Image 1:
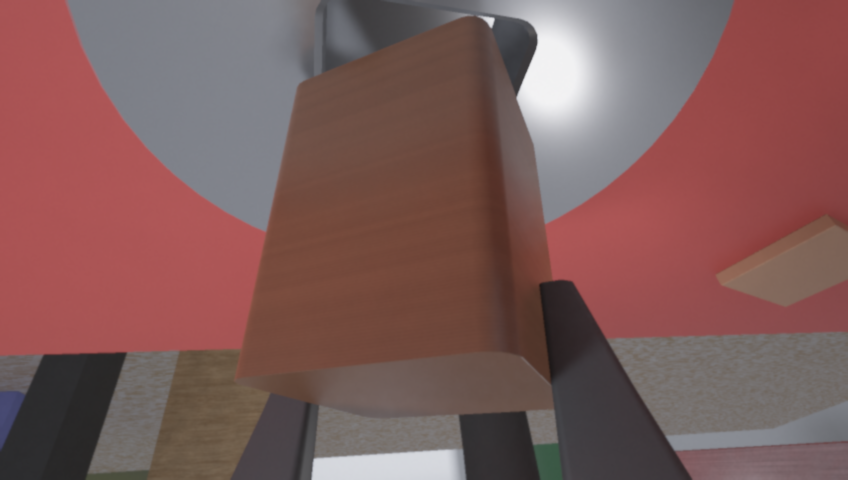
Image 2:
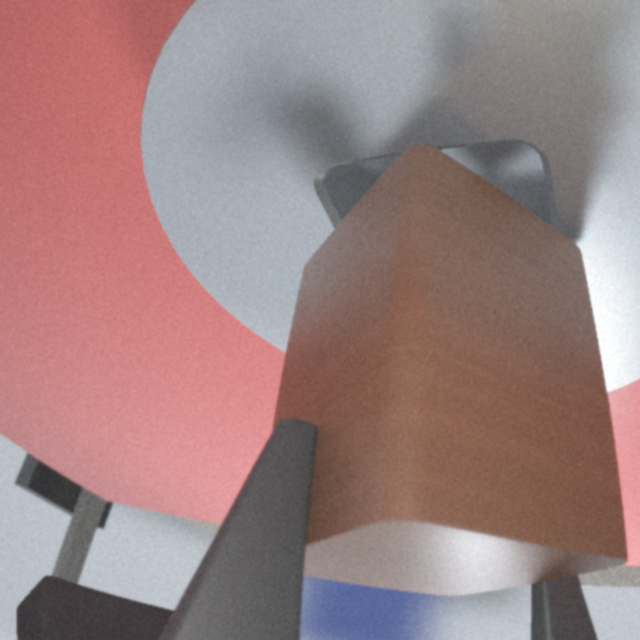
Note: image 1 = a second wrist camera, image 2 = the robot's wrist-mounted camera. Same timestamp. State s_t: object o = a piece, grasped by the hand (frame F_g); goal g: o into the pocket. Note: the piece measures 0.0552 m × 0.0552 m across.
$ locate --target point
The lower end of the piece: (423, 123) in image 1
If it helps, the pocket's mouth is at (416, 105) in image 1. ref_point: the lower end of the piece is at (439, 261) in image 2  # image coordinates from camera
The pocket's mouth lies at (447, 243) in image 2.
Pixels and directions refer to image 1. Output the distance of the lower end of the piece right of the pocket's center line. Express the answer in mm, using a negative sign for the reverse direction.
1.5

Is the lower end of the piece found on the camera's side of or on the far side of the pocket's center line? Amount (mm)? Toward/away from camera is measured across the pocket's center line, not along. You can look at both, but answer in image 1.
far side, 0.4 mm

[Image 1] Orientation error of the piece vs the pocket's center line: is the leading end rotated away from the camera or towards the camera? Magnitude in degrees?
towards, 7.3°

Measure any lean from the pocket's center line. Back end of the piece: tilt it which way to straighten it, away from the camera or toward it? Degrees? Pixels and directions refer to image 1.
Toward the camera, 7.3°
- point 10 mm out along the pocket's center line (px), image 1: (418, 126)
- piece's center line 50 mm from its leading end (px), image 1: (421, 278)
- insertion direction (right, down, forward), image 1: [-0.09, -0.80, 0.60]
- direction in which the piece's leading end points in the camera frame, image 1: [0.01, -0.87, 0.49]
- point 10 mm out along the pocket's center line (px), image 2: (440, 269)
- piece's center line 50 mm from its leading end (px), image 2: (436, 441)
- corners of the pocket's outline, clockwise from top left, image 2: (313, 174), (537, 144), (562, 309), (385, 314)
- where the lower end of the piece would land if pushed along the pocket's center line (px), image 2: (445, 239)
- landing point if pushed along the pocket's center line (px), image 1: (421, 105)
